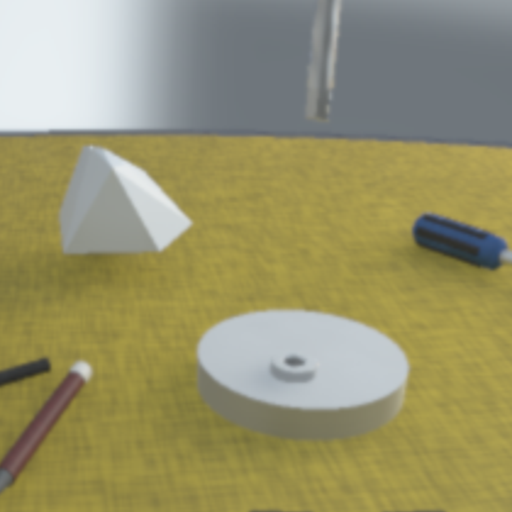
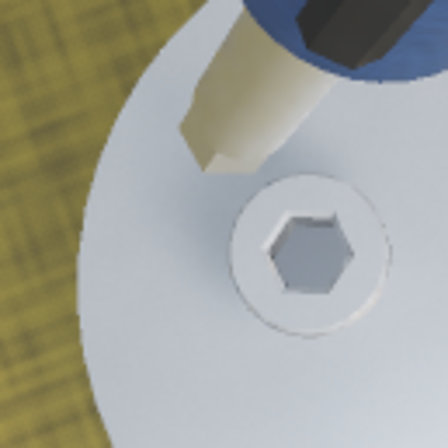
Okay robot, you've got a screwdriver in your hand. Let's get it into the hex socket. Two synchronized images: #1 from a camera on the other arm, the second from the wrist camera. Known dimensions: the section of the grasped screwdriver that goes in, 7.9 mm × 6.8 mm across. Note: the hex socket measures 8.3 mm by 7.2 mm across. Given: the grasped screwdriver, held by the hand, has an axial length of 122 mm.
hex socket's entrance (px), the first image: (294, 360)
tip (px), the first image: (316, 120)
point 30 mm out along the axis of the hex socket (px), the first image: (301, 281)
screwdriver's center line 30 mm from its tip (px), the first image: (325, 26)
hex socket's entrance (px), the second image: (307, 251)
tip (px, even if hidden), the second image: (228, 130)
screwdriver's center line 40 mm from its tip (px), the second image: (302, 28)
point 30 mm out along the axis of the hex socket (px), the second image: (286, 218)
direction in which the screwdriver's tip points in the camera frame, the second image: [-0.20, 0.20, 0.96]
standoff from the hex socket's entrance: 86 mm
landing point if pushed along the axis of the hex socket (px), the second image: (303, 246)
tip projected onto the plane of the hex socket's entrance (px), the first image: (292, 361)
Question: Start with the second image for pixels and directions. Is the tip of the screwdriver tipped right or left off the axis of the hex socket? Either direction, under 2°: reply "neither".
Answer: left
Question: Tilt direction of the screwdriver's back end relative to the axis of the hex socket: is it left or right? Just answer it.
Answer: right
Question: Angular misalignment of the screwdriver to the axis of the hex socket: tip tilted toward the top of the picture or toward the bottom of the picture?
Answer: down
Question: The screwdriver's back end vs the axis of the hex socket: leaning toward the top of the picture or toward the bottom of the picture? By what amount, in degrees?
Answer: up, 1.6°
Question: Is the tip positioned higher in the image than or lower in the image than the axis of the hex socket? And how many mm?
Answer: higher, 1 mm
